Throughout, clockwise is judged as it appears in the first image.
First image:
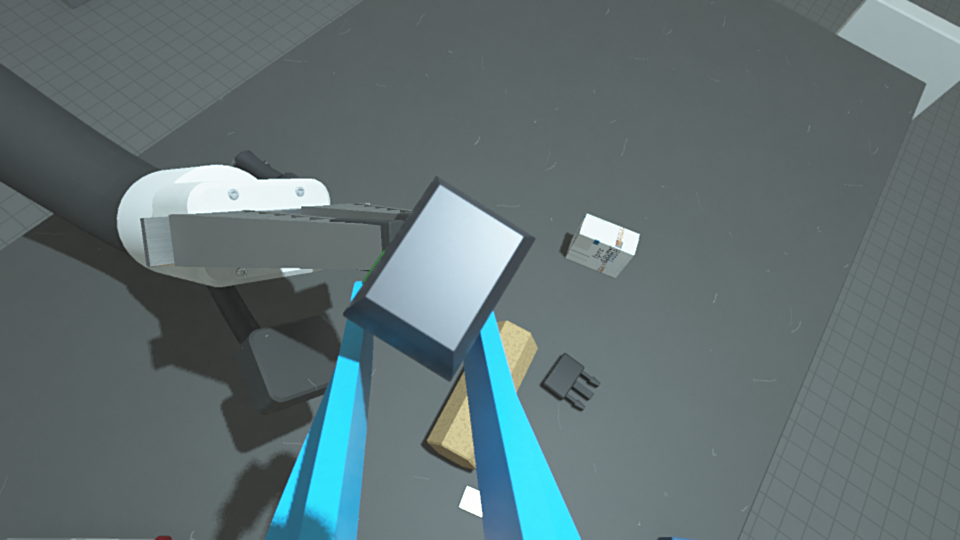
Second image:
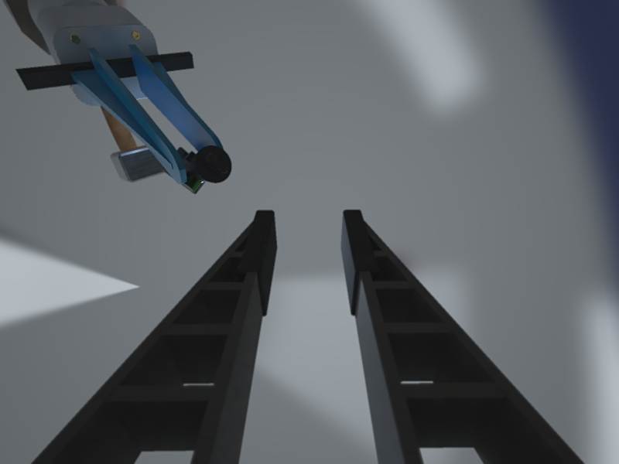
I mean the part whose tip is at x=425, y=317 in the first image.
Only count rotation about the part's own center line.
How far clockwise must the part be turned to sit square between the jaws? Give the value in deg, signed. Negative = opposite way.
-31.6
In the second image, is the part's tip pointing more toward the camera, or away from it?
toward
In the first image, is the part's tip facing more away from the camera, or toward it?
away
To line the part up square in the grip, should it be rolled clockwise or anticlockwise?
anticlockwise
